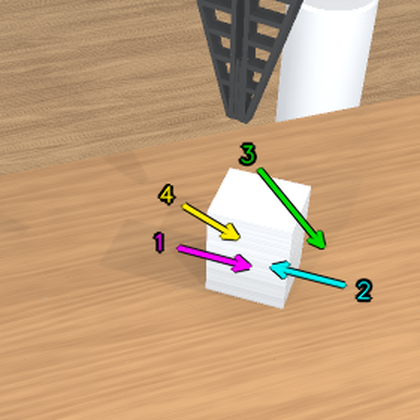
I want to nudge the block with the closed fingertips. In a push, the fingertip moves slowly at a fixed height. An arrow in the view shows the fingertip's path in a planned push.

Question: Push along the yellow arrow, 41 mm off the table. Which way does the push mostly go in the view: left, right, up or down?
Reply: right

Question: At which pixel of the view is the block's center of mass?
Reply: (256, 239)

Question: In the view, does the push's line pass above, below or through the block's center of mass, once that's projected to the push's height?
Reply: Below it

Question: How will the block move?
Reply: It slides, and turns counterclockwise by about 15° (seen from above).
